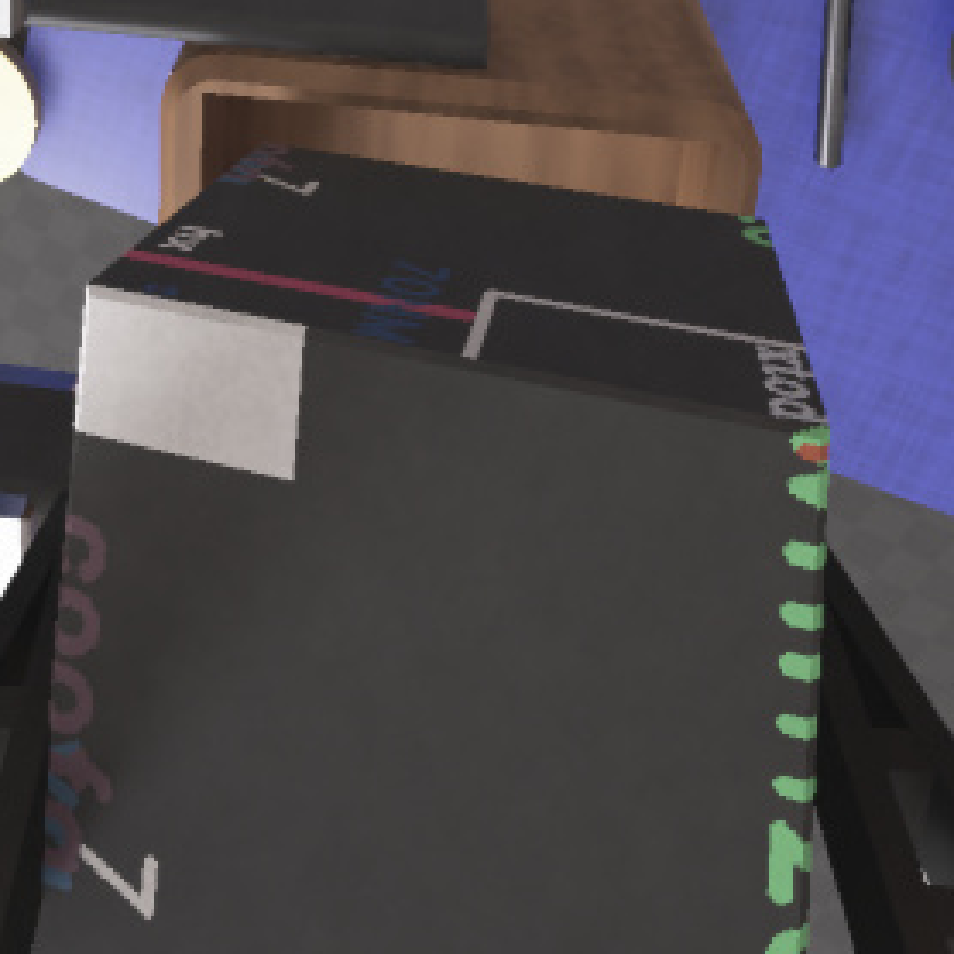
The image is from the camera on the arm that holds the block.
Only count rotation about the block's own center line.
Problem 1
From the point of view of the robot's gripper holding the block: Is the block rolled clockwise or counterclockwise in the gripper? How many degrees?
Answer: 4° clockwise

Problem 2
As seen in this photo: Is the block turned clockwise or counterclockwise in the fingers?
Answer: clockwise

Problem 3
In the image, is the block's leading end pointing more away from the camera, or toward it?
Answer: away

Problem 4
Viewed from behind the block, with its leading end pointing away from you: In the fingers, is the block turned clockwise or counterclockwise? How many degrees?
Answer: 4° clockwise

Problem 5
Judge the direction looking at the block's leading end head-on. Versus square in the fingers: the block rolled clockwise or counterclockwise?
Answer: counterclockwise
